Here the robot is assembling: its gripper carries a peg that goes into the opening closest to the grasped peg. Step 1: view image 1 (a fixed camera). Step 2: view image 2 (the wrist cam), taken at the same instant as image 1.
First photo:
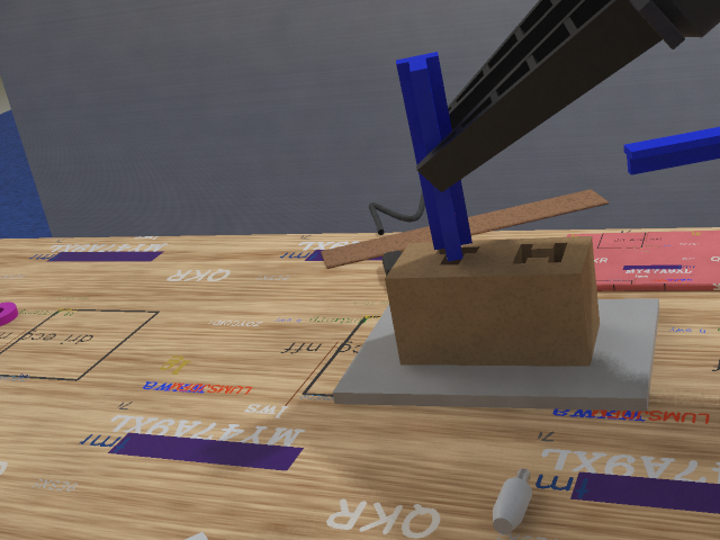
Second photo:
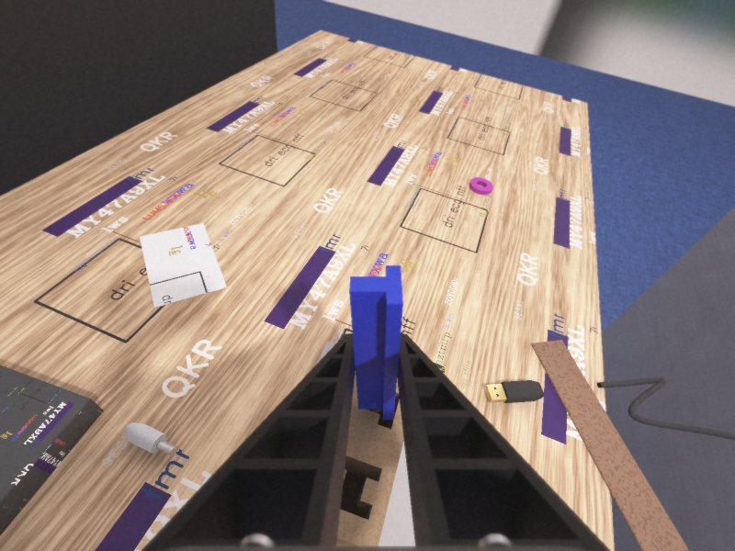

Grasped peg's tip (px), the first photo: (453, 250)
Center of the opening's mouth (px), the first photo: (454, 255)
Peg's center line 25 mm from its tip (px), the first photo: (445, 204)
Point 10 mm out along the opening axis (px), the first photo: (451, 236)
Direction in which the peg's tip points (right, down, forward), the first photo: [0.21, 0.84, 0.49]
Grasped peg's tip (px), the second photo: (375, 402)
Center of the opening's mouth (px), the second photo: (378, 404)
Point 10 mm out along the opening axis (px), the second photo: (380, 397)
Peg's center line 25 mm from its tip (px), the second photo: (375, 379)
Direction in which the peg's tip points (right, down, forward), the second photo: [0.00, 0.69, 0.72]
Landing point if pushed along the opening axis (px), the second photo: (375, 405)
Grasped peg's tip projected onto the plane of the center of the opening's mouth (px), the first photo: (454, 257)
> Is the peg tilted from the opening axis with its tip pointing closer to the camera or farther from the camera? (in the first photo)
Farther
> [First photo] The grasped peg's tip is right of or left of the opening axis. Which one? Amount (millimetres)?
0.3 mm right
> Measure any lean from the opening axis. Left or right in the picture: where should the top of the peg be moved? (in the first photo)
Right
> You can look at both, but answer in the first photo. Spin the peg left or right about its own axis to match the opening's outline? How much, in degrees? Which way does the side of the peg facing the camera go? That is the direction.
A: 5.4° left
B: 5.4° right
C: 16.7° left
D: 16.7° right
C
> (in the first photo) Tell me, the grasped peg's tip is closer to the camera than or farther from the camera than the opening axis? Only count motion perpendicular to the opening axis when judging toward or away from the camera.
Closer
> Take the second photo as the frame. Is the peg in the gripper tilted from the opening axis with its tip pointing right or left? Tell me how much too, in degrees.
7.6° right
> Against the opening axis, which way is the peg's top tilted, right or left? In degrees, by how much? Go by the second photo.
7.6° left
